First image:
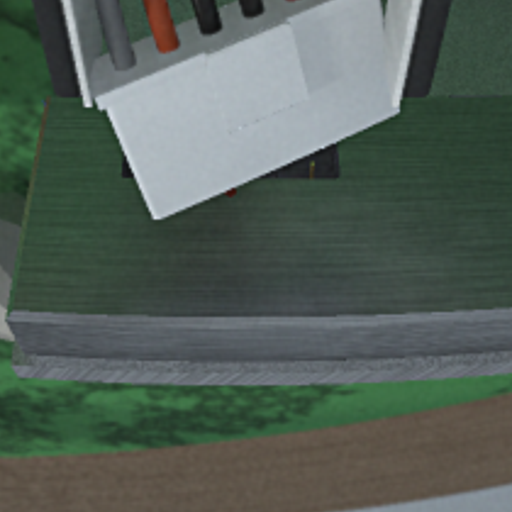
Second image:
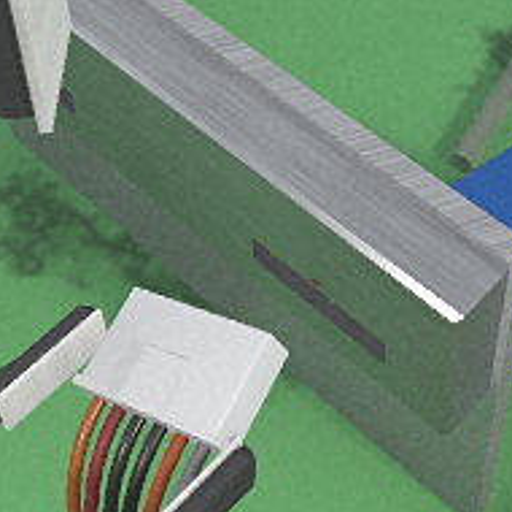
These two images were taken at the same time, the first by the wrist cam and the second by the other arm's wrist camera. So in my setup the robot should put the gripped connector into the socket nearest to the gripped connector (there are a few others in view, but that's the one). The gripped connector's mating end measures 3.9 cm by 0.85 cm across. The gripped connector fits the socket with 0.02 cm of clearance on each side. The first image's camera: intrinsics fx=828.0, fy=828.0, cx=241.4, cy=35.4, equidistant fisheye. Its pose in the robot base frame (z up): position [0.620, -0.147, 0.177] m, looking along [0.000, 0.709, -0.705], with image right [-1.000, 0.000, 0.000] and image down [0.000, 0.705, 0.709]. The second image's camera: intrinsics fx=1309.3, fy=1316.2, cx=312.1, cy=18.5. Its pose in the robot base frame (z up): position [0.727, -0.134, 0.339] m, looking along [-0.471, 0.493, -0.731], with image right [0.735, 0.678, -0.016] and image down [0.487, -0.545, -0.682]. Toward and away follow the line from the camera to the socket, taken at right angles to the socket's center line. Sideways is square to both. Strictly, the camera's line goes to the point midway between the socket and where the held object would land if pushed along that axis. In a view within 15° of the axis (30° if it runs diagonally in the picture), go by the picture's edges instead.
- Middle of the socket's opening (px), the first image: (230, 159)
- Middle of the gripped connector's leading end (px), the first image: (271, 151)
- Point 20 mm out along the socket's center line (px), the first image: (229, 86)
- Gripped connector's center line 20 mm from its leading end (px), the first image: (238, 39)
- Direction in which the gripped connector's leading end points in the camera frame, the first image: [0.24, 0.82, 0.52]
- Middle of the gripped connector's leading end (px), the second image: (209, 317)
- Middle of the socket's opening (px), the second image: (316, 299)
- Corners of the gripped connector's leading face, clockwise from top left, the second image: (133, 285), (270, 332), (291, 353), (155, 304)
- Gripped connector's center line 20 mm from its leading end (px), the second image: (158, 407)
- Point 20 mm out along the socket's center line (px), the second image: (253, 361)
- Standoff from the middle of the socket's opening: 25.0 mm
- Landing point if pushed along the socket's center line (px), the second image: (293, 239)
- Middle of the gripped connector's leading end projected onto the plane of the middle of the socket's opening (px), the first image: (267, 239)
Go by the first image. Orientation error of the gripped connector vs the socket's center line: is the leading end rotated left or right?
Right
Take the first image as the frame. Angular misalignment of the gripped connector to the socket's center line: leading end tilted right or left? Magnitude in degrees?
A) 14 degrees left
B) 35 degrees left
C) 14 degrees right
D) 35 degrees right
C
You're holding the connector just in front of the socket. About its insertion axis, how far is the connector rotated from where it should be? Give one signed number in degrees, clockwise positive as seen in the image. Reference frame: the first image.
-22°
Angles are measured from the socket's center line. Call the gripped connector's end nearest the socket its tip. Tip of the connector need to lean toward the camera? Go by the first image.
No
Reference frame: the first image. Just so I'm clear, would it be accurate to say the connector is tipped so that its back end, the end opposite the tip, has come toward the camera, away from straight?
No
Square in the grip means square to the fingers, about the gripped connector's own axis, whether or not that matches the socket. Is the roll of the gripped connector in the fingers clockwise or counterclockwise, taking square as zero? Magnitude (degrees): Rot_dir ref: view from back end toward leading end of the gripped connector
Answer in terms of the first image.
Counterclockwise, 21 degrees
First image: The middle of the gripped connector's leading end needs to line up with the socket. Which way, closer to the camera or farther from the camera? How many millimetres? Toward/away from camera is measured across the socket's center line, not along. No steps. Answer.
Farther, 16.9 mm
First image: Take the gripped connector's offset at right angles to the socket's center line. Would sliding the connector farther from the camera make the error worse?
No
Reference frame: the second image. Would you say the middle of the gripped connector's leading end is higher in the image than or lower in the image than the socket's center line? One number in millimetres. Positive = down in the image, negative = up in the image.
-12.6
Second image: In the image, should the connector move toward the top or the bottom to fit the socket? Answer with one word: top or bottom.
bottom
